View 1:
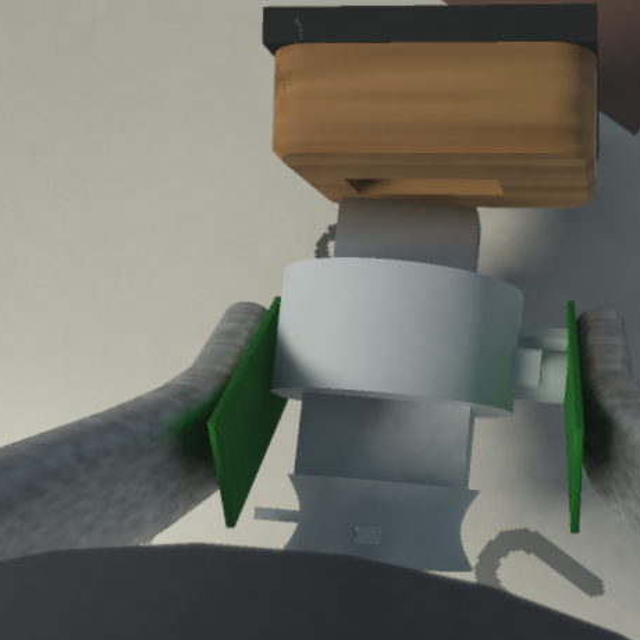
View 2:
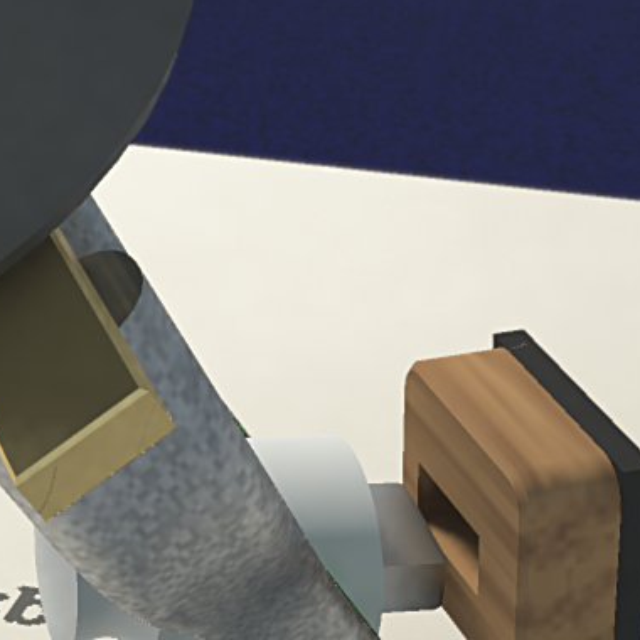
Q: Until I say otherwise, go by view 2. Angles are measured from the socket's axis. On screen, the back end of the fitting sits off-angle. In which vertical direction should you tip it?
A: Down
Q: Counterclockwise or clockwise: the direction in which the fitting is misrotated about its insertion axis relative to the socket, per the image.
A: clockwise
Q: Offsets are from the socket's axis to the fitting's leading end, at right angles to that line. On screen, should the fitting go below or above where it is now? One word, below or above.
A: above
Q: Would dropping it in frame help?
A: No
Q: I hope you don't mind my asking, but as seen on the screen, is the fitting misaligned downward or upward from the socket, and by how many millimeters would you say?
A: Downward, 1.6 mm
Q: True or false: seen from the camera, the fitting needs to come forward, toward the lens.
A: True
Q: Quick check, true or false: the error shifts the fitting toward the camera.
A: False
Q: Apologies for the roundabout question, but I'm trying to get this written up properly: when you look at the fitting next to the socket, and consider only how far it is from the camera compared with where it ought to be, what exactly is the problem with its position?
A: It's too far from the camera
